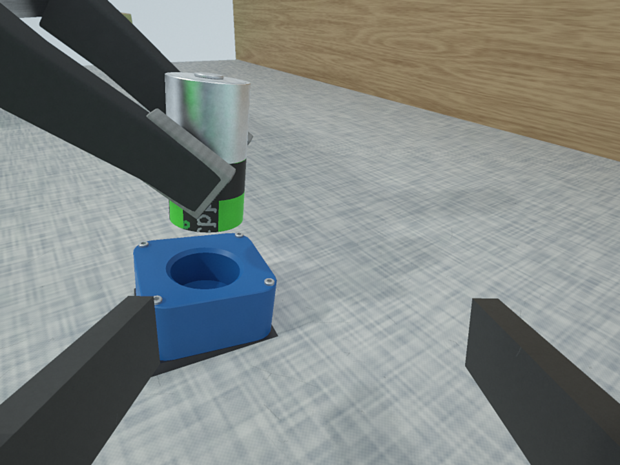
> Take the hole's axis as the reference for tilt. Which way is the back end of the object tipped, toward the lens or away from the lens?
Away from the lens
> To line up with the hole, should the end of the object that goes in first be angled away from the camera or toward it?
away
